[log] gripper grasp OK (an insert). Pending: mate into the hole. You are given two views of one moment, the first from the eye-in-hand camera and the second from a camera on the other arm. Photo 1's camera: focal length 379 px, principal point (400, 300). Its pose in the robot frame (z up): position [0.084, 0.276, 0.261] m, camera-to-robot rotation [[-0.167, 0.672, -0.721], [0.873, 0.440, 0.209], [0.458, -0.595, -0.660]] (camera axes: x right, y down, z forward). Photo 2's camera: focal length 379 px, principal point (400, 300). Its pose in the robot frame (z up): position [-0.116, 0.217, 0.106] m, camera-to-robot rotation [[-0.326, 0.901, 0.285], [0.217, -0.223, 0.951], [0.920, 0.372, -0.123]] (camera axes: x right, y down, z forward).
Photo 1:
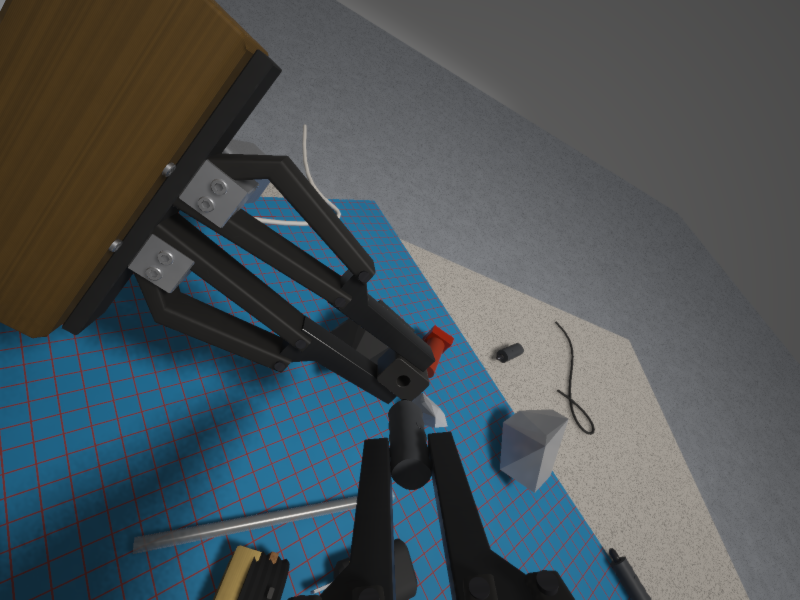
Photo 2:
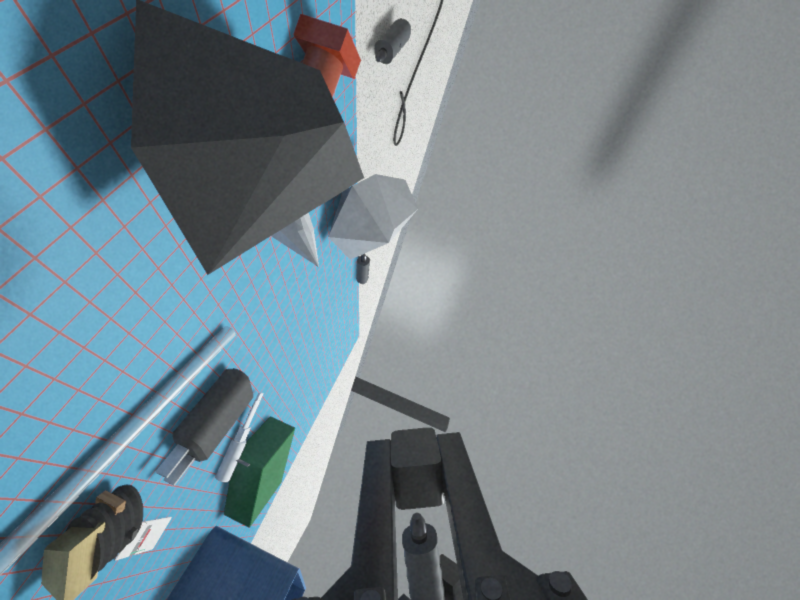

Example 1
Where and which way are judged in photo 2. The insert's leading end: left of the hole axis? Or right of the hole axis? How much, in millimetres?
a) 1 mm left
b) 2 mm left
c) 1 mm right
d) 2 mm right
b

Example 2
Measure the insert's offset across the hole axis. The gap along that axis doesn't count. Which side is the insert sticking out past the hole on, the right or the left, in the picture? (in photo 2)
left

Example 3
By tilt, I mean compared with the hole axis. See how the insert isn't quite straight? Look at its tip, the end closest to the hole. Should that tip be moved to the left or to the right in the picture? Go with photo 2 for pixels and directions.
Right

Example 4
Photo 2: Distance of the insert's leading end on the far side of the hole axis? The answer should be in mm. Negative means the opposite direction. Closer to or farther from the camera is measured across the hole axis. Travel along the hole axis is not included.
1

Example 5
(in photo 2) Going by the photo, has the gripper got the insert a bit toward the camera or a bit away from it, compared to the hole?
A bit away from the camera, 1 mm.
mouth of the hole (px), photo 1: (403, 381)
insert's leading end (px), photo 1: (404, 402)
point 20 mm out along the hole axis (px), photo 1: (405, 407)
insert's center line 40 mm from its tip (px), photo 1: (411, 469)
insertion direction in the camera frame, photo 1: [-0.04, -0.36, 0.93]
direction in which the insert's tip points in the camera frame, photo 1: [-0.05, -0.33, 0.94]
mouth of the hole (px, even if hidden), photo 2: (418, 486)
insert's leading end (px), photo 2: (416, 516)
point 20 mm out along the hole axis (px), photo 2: (422, 533)
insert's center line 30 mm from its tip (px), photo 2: (425, 584)
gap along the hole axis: 13 mm
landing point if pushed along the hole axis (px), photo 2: (413, 484)
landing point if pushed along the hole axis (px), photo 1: (402, 384)

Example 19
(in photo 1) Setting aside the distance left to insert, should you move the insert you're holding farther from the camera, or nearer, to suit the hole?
Nearer

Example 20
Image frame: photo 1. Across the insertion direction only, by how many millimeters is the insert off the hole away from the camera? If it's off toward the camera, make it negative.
+2 mm

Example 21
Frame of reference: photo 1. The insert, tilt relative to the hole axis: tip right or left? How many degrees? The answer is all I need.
left, 1 deg
